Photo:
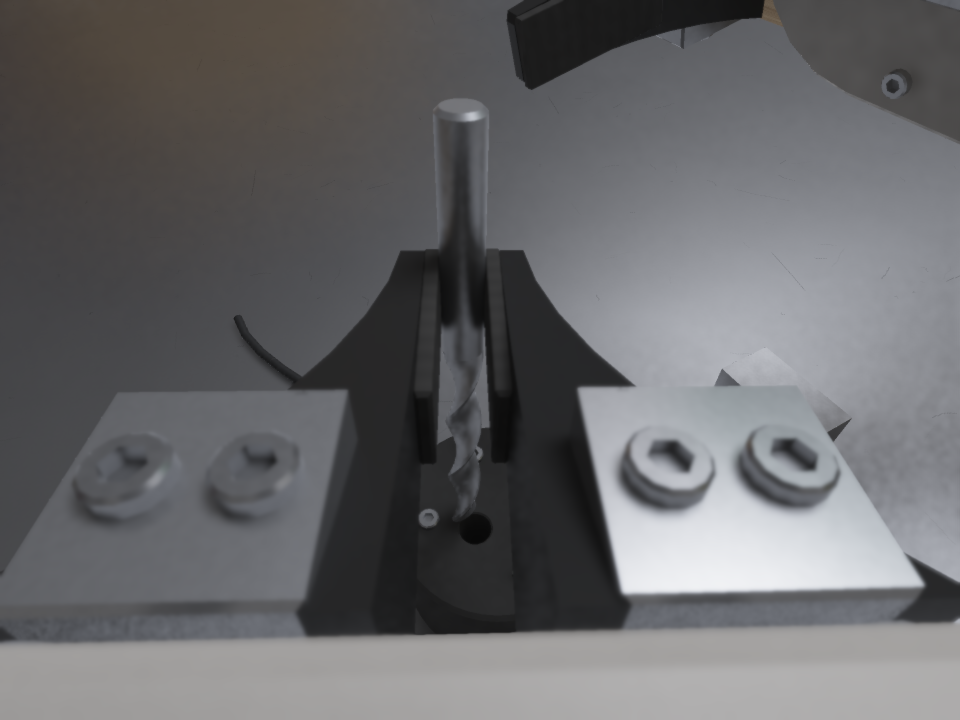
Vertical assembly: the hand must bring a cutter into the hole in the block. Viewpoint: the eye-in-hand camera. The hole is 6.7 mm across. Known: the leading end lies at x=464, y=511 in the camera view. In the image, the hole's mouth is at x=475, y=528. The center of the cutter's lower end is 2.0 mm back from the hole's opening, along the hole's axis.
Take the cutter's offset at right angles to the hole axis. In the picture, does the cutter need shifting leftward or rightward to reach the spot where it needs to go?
It needs shifting rightward.

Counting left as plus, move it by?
-1.9 mm

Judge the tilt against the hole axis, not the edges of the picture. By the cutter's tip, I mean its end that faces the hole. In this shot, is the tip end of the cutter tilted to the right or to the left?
It's tilted to the left.

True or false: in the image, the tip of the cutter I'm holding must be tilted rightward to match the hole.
True

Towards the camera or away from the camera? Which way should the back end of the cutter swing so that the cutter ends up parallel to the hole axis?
Towards

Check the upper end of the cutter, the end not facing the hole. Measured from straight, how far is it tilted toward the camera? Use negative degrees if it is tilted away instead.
-6°

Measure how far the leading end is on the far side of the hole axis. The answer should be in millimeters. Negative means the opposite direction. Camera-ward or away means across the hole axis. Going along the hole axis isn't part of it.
2.9
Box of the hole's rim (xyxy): [459, 513, 491, 543]
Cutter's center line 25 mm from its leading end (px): x=463, y=433
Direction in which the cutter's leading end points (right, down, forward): [-0.01, 0.74, 0.67]
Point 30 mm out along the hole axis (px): x=469, y=448
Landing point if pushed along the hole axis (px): x=464, y=516
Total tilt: 6°
